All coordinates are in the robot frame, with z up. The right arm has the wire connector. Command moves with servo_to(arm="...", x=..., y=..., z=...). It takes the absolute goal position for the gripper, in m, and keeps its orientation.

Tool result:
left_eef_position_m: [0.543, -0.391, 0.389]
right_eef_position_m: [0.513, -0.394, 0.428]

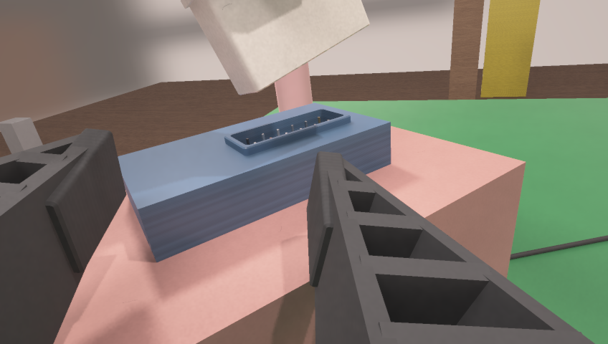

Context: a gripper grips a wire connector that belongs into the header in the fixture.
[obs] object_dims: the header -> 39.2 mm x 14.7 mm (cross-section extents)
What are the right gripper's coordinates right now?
[0.513, -0.394, 0.428]
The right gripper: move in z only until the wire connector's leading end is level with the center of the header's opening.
servo_to(arm="right", x=0.513, y=-0.394, z=0.404)
